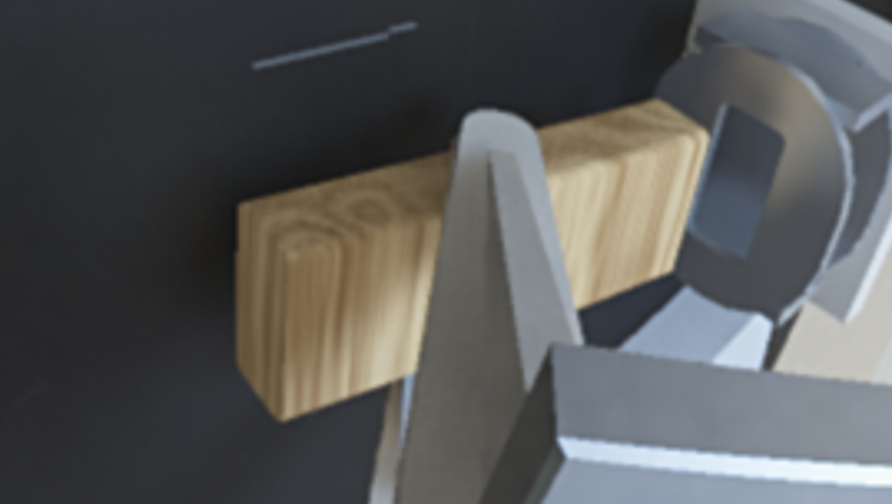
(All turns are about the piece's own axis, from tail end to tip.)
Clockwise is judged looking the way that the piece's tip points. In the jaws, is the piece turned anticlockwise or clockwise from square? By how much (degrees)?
anticlockwise, 10 degrees
